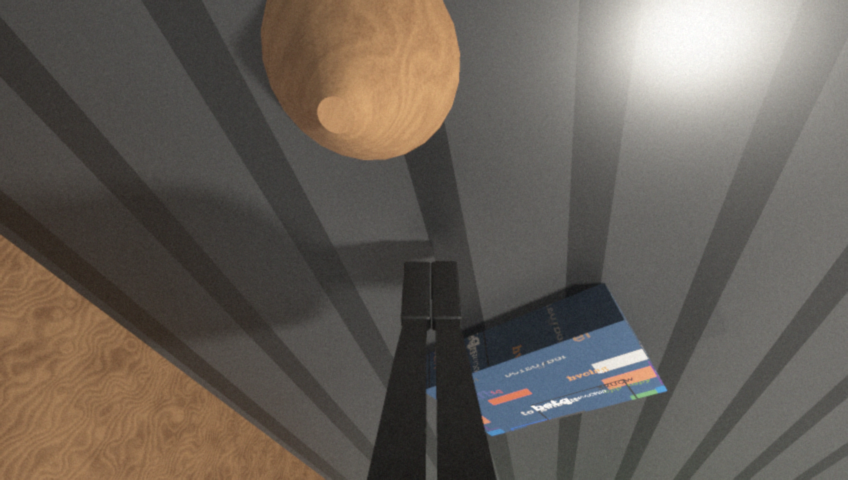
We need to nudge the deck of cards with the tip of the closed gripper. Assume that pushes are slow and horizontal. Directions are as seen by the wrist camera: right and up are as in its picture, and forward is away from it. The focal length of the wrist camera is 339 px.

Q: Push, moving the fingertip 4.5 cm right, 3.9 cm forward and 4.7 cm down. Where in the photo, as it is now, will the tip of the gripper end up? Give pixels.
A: (520, 357)

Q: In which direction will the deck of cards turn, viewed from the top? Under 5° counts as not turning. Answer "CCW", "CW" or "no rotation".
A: no rotation
